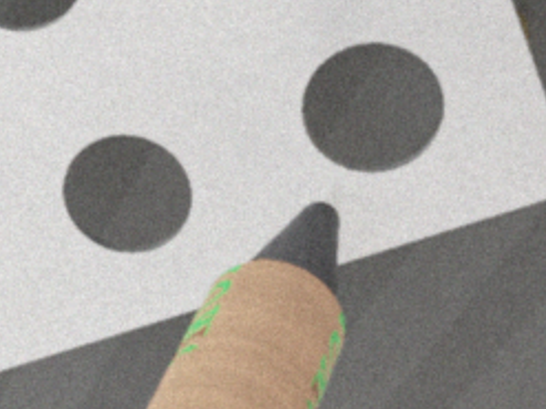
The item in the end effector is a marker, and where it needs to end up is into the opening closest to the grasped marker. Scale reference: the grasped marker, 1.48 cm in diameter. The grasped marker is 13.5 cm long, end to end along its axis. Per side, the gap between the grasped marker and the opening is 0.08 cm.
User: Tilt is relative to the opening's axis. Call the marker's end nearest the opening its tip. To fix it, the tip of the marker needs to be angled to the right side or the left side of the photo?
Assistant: It needs to be angled to the left side.
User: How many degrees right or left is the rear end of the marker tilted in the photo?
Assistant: 9° left.
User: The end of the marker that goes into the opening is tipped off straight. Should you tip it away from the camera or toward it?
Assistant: away
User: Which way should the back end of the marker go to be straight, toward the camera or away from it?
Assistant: Toward the camera, by 5°.
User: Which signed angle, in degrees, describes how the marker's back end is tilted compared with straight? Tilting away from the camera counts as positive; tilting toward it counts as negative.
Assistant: +5°
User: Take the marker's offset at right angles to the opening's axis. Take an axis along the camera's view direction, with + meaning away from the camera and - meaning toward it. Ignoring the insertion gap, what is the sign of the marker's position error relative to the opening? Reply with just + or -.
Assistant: +
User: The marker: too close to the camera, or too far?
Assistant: Too far
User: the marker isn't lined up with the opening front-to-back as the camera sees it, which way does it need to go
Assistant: forward, toward the camera
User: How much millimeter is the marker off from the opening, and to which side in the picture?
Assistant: 3.1 mm to the left
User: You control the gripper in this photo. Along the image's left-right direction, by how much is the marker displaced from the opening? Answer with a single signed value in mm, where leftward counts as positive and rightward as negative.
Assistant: +3.1 mm
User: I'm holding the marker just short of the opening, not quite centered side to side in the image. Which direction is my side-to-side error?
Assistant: Leftward.
